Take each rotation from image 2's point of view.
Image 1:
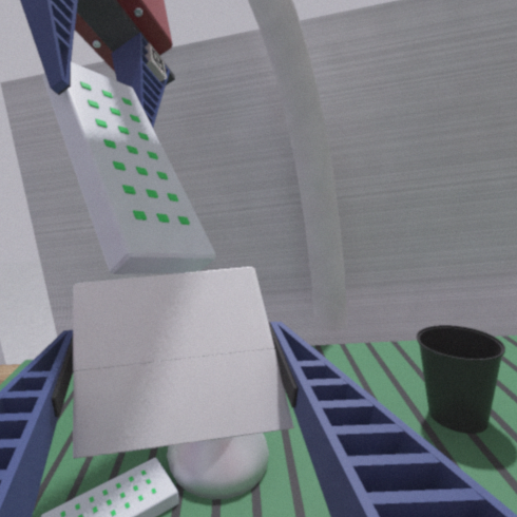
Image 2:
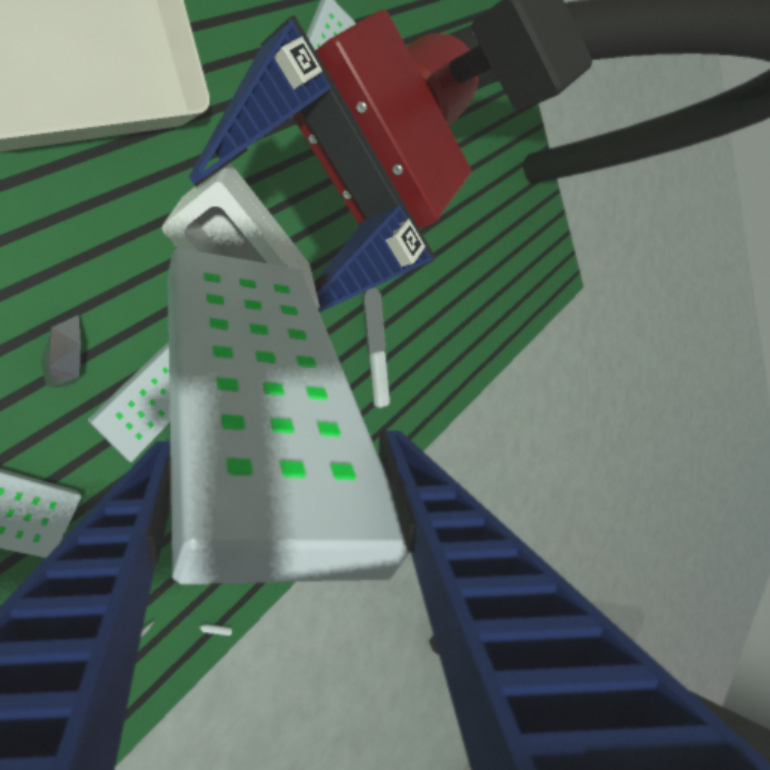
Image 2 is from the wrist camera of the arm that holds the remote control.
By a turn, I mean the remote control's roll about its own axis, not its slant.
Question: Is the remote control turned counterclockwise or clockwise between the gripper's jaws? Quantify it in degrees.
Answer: 19° clockwise
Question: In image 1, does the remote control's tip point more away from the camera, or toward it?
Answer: Toward
